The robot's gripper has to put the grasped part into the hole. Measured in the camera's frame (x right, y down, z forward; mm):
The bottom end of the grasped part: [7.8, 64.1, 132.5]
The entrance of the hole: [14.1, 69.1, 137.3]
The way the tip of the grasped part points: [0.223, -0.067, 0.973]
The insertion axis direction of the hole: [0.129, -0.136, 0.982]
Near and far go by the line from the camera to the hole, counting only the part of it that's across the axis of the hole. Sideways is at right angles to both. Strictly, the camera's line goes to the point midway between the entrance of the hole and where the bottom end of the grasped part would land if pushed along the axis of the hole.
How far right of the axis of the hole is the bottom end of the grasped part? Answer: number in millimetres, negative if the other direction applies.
-6.1
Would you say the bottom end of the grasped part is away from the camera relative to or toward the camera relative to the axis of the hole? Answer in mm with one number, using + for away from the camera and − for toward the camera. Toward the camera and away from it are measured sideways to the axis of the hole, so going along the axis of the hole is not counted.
-5.2
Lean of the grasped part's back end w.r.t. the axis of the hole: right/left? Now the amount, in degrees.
Left, 6°
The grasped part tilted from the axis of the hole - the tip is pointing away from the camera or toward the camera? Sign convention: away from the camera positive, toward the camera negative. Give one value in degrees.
4
